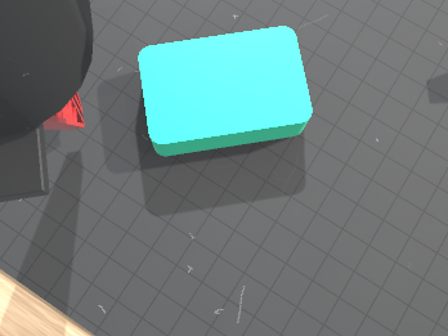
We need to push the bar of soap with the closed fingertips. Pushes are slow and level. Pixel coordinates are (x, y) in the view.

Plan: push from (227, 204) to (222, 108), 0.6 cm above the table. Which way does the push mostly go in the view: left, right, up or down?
up

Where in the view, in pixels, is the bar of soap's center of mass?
(223, 92)

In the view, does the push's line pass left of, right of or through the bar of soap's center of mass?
Through it

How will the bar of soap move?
It slides along with almost no turn.
